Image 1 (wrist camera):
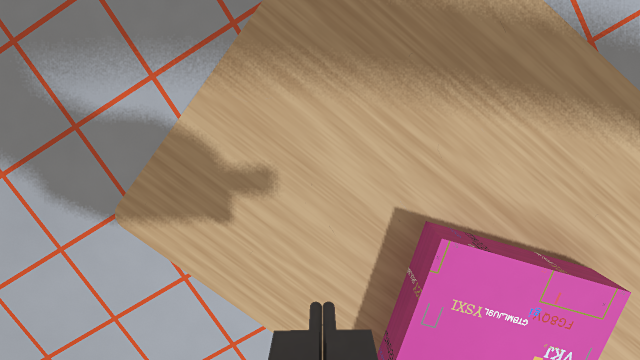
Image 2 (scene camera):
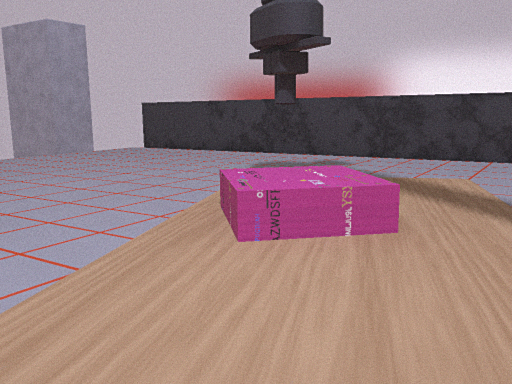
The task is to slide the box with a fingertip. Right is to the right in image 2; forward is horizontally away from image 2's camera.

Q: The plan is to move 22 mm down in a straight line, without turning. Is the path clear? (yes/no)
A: yes
